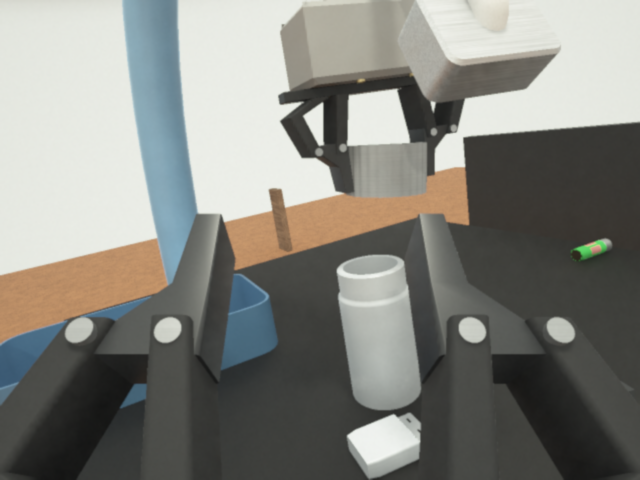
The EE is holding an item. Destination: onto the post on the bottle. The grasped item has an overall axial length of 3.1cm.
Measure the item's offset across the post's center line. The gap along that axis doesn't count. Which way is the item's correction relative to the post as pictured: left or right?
Left
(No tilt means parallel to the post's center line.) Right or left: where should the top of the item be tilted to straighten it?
left
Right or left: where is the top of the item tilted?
right
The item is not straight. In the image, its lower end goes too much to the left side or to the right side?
left
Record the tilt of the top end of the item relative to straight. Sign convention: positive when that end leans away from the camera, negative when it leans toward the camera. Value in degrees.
2°
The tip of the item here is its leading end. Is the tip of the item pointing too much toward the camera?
Yes
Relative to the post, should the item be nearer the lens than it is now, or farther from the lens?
Nearer
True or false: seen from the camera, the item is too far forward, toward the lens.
False
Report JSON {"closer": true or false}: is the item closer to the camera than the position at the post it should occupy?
{"closer": false}
